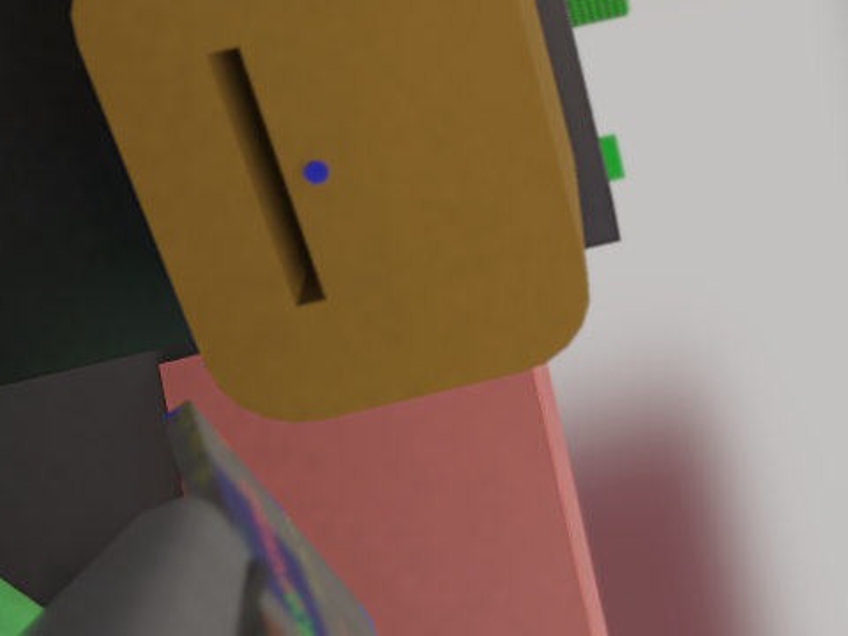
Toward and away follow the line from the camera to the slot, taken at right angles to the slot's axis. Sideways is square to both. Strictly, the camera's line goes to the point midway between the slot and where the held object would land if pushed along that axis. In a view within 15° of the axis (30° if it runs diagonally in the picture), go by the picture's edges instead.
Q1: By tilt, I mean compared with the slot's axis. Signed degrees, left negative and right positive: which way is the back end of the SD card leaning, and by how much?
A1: +17°

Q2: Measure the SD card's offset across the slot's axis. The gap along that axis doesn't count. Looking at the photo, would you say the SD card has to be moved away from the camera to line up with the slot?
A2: No

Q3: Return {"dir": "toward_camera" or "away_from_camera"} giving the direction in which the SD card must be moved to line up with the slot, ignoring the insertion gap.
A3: {"dir": "toward_camera"}

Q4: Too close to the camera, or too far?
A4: Too far.

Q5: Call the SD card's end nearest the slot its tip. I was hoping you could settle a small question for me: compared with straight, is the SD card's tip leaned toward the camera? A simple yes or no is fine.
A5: No

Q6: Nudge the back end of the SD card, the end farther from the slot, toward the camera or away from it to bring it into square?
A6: Away from it

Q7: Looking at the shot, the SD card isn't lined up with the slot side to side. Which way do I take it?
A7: Left

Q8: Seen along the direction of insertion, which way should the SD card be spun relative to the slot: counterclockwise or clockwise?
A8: It should be spun clockwise.

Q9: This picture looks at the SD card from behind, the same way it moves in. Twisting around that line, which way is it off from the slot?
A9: Counterclockwise.

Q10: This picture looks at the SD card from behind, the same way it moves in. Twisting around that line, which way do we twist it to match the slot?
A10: Clockwise.
